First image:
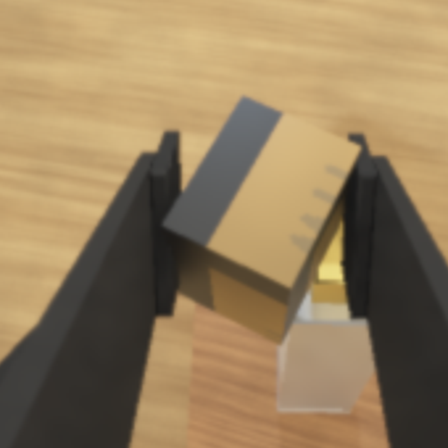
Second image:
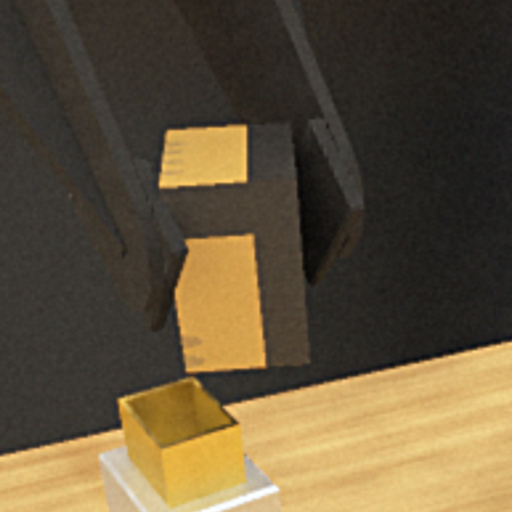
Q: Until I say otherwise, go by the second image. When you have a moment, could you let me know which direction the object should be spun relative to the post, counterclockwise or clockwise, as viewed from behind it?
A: Counterclockwise

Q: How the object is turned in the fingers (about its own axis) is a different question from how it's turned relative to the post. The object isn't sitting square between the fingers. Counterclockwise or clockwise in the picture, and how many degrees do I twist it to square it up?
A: Counterclockwise, 26°

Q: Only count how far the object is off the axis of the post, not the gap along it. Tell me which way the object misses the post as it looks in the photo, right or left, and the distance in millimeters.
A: Right, 12 millimeters

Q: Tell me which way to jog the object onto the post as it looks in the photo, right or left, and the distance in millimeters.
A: Left, 12 millimeters

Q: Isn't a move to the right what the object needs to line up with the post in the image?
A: No

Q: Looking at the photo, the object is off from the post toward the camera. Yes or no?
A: No

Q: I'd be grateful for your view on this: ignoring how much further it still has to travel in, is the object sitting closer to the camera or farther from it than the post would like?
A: farther
